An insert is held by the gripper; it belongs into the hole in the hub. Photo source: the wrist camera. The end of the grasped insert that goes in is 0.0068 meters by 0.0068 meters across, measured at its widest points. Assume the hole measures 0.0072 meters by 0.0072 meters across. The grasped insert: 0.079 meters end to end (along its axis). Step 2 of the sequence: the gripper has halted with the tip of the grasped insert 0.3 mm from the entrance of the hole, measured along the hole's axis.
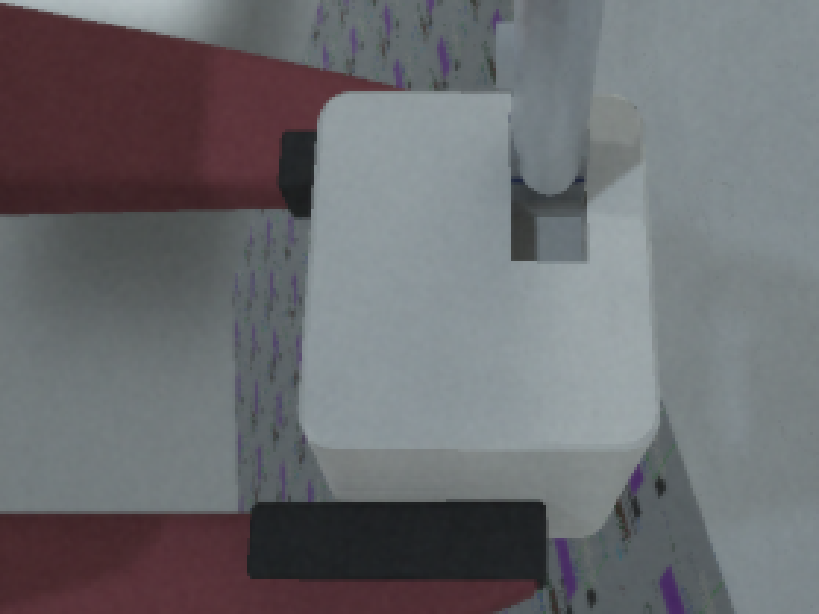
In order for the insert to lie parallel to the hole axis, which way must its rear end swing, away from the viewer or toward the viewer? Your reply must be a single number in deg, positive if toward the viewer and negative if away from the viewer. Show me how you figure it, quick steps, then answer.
If it were straight, the insert would be seen about 24° from end-on
It's seen about 25° from end-on
Its rear end leans 25 - 24 = 1° away from the viewer, so its tip points toward the viewer
So: 1

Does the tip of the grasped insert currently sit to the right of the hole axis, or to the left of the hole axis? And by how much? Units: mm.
1.2 mm left

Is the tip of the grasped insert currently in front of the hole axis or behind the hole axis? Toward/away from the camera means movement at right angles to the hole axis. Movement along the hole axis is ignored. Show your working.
Tip at (545, 170), hole at (549, 225)
Gap along the axis ≈ 0.3 mm
Pushed straight in, it lands at (545, 171)
Its miss has a component of 52.9 px away from the viewer
Scale that way ≈ 9.77 px/mm
Offset = 52.9 / 9.77 = 5.4 mm
So: Behind
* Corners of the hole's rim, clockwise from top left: (510, 189), (586, 190), (589, 262), (511, 262)
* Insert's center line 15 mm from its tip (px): (551, 95)
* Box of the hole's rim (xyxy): [510, 189, 589, 262]
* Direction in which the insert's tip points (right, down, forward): [0.01, 0.50, 0.87]
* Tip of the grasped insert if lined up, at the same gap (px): (549, 224)
